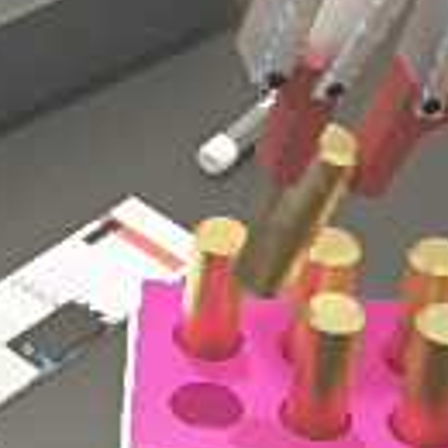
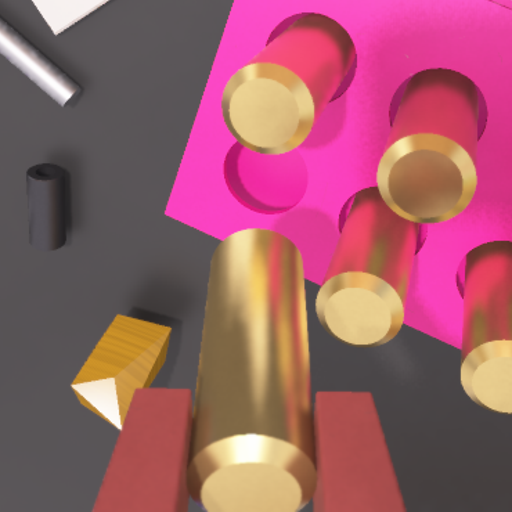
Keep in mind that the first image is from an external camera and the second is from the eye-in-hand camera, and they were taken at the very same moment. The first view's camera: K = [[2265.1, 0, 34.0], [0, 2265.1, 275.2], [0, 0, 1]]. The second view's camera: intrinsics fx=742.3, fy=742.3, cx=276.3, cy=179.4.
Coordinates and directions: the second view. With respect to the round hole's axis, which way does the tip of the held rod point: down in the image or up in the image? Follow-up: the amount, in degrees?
Up, 6 degrees

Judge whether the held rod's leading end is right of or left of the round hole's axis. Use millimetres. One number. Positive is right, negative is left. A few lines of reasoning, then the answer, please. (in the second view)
Tip at (257, 260), round hole at (265, 174)
Gap along the axis ≈ 38.1 mm
Pushed straight in, it lands at (304, 176)
Its miss has a component of 39.3 px right
Scale that way ≈ 4.42 px/mm
Offset = 39.3 / 4.42 = 8.9 mm
Answer: 8.9

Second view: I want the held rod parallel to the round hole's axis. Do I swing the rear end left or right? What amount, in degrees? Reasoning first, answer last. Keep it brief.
Tip at (257, 260)
30 mm back along its center line: (254, 386)
If it were straight, that would be at (198, 365)
The difference has a component of 53.4 px right
At about 7.01 px/mm, that's 53.4 / 7.01 = 7.6 mm
Its rear end leans asin(7.6 / 30) = 15° that way, so its tip points left
Answer: Left, 15 degrees
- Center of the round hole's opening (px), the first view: (206, 405)
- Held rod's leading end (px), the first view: (256, 284)
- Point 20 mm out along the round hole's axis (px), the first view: (215, 345)
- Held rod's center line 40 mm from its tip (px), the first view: (321, 162)
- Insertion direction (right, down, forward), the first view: [-0.06, 0.80, 0.60]
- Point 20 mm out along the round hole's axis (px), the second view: (238, 212)
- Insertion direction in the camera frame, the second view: [0.25, -0.38, 0.89]
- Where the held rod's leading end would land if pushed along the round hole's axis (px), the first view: (238, 400)
